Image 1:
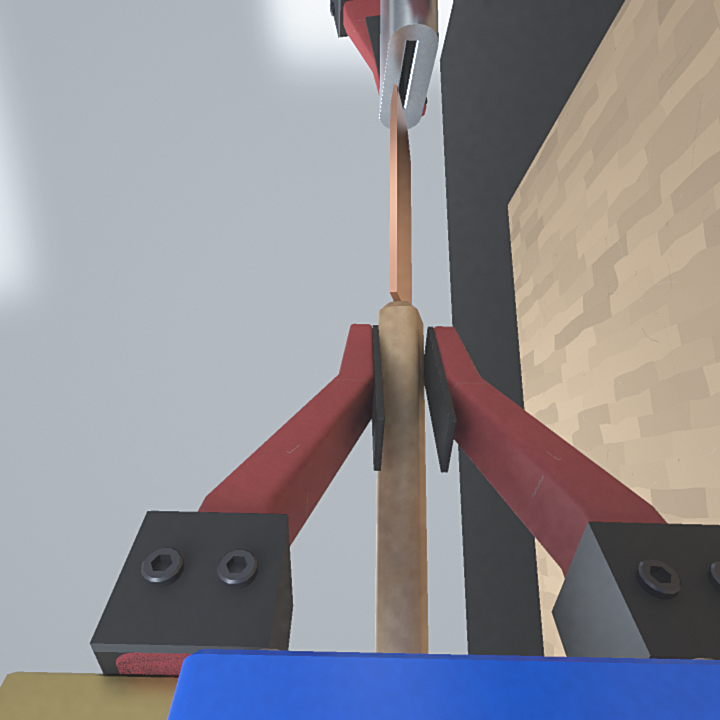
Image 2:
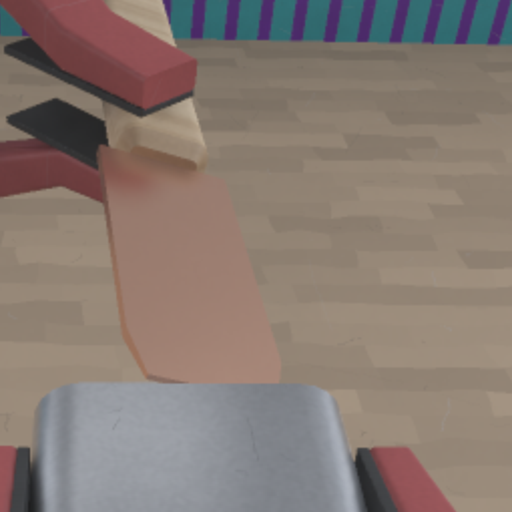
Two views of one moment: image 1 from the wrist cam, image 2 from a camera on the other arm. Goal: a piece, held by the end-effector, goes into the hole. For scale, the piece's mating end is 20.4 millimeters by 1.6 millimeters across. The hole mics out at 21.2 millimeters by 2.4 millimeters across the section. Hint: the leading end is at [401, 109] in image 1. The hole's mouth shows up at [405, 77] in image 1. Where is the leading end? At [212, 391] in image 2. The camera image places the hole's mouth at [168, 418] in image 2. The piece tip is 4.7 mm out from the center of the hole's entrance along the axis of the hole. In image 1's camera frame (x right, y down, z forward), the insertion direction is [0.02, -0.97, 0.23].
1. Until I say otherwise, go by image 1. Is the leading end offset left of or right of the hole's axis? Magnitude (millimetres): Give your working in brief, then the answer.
Leading end at [401, 109], hole at [405, 77]
Gap along the axis ≈ 4.7 mm
Pushed straight in, it lands at [401, 93]
Its miss has a component of 4.2 px left
Scale that way ≈ 4.02 px/mm
Offset = 4.2 / 4.02 = 1.0 mm
Answer: Left, 1.0 mm
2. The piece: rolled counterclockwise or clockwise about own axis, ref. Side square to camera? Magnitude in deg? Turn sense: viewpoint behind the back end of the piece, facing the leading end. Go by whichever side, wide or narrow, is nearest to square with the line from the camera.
Counterclockwise, 10°
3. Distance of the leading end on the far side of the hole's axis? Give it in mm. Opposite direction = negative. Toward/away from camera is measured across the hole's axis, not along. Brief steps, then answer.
Image 1: leading end at [401, 109], hole at [405, 77]
Image 2: leading end at [212, 391], hole at [168, 418]
Let g be the gap along the axis, d the offset away from image 1's camera, and s the offset to the right in image 1
s ≈ -1.0 mm
In image 1 it looks 7.1 mm out along the axis: 0.75 g + 0.67 d = 7.1
In image 2 it looks 5.4 mm across the axis (right is positive): 0.97 d - 0.25 s = 5.4
Solving: g = 4.7 mm, d = 5.3 mm
Answer: 5.3
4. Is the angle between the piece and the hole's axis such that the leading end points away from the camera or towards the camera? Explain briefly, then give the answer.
If it were straight, the piece would be seen about 51° from end-on
It's seen about 48° from end-on
Its back end leans 51 - 48 = 3° towards the camera, so its leading end points away from the camera
Answer: Away
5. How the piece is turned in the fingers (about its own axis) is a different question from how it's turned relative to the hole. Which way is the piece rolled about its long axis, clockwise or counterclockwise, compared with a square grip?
Counterclockwise
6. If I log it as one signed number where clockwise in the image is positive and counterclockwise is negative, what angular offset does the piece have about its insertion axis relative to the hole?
-17°
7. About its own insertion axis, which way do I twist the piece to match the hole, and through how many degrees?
Clockwise, through 17 degrees.
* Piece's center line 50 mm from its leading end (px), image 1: [401, 291]
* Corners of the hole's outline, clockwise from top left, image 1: [406, 41], [417, 41], [404, 107], [395, 107]
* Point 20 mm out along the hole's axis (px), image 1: [405, 149]
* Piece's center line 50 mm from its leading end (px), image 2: [164, 181]
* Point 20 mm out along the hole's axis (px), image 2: [159, 318]
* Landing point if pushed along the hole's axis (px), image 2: [216, 416]
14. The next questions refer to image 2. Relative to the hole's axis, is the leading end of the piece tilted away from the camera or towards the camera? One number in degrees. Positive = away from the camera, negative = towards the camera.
1
